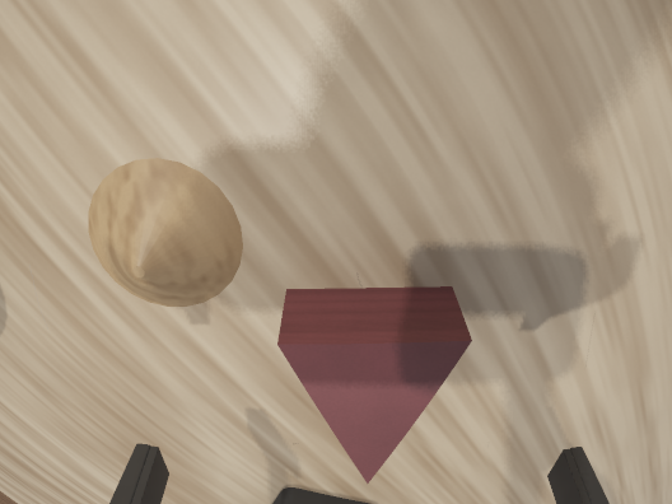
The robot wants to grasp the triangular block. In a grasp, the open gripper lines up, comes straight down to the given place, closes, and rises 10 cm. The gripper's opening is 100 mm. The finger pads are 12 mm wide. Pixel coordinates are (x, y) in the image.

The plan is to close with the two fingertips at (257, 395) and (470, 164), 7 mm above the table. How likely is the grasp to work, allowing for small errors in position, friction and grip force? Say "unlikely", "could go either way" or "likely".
could go either way
